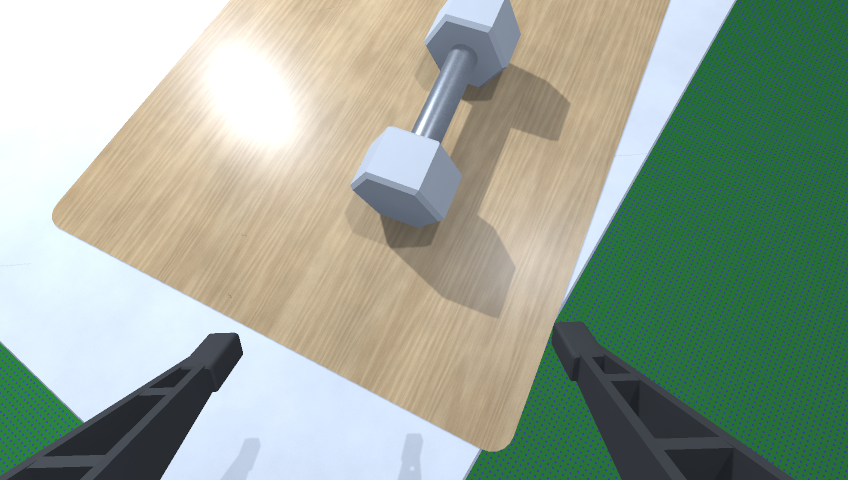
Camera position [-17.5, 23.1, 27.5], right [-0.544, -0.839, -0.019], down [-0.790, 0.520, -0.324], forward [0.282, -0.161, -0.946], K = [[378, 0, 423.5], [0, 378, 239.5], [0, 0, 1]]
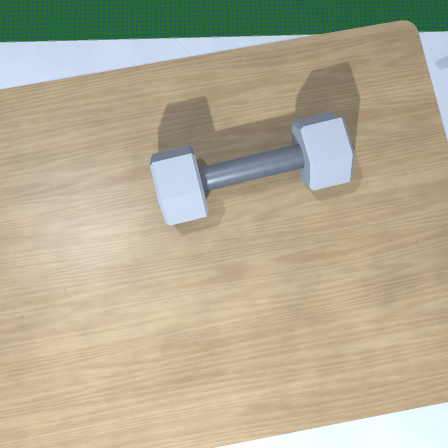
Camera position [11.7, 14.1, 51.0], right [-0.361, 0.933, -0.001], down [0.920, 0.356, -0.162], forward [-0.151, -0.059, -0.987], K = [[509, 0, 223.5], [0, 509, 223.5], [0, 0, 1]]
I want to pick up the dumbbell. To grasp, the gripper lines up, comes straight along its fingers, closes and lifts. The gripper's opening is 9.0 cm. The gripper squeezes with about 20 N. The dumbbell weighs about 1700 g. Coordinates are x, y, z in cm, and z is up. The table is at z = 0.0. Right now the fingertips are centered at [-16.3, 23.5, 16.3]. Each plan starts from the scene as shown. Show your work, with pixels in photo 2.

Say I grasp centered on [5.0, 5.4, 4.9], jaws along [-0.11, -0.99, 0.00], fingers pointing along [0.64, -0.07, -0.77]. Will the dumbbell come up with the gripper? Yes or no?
Open fingertips: [119, 182] and [205, 226]
Their height above the table: 4.9 cm
Way in: clear.
The fingers overlap it by 2.1 cm from their tips.
They meet a corner or a slope.
That's too steep for friction to hold.
Answer: No

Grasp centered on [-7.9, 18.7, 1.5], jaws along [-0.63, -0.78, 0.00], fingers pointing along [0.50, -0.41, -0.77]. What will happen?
Open fingertips: [313, 104] and [360, 178]
Their height above the table: 1.5 cm
Way in: clear.
The fingers overlap it by 0.8 cm from their tips.
They meet a corner or a slope.
That's too steep for friction to hold.
Answer: It slips out as the fingers close.
